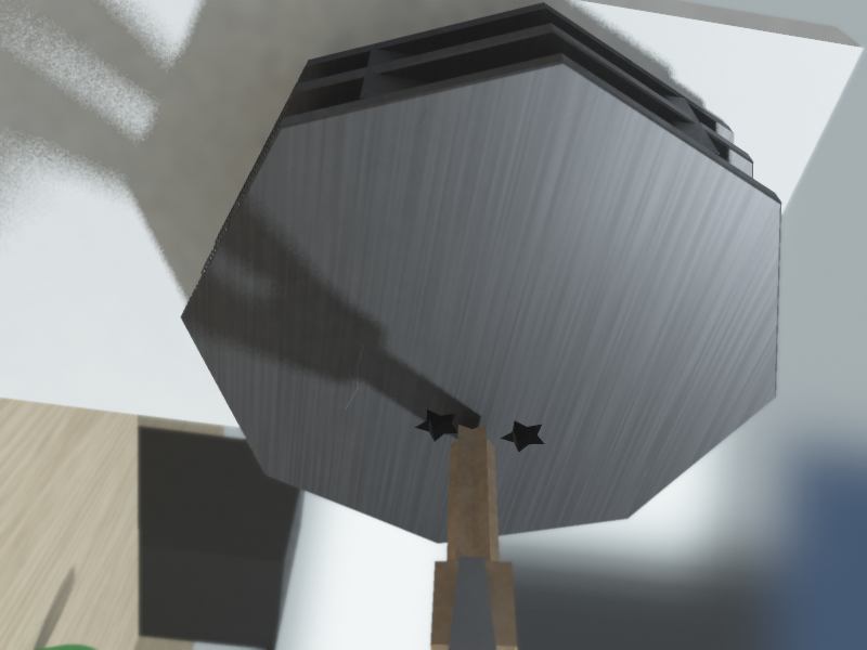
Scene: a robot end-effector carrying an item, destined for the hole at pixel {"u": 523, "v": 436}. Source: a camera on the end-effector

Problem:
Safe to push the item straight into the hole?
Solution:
Not yet. Tilt the item's back end 8.6 deg further from the camera, pivoting on its tip. Twist it 10.9 deg clockwise, as seen from its back end. Shift the item 11.7 mm to the right and 2.2 mm further from the camera. Then guide it straight in.
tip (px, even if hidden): [472, 438]
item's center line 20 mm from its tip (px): [472, 498]
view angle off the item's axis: 37.2 deg
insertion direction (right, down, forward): [0.03, -0.60, 0.80]
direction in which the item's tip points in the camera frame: [0.05, -0.48, 0.88]
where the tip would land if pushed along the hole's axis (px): [472, 432]
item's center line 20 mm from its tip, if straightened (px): [474, 508]
